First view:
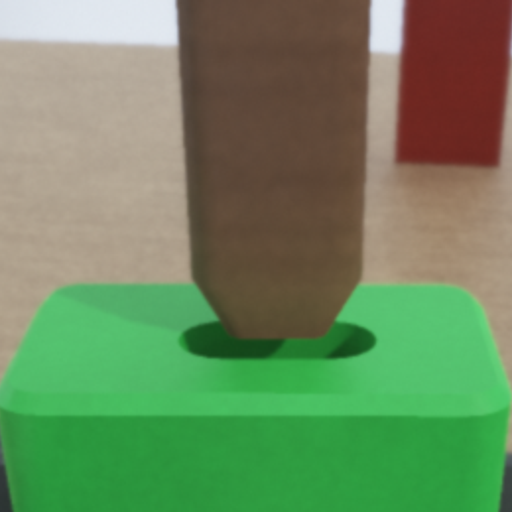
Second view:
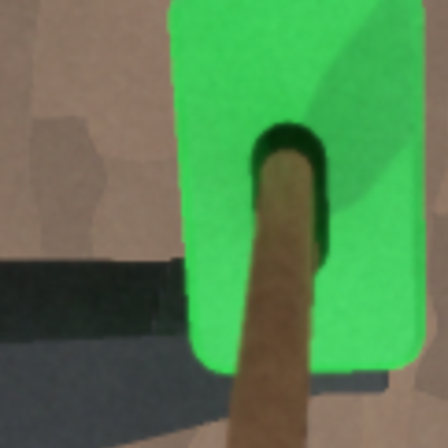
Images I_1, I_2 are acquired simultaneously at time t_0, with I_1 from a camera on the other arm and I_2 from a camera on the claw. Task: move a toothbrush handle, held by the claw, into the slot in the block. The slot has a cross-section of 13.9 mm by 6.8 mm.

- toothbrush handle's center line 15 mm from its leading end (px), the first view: [274, 102]
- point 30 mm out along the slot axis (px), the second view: [279, 322]

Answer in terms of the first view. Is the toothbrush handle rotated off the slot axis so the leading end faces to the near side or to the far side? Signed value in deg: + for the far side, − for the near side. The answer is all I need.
0.0
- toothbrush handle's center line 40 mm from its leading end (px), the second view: [274, 373]
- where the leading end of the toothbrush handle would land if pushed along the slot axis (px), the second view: [290, 204]
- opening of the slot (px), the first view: [277, 339]
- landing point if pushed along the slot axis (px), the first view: [277, 339]
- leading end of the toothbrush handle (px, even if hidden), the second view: [290, 206]
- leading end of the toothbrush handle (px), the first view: [277, 331]

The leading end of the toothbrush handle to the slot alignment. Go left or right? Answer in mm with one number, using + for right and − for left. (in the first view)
0.0
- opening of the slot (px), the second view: [290, 204]

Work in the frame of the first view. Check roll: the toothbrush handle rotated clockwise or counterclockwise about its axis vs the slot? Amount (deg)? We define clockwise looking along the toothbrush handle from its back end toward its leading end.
0.0°
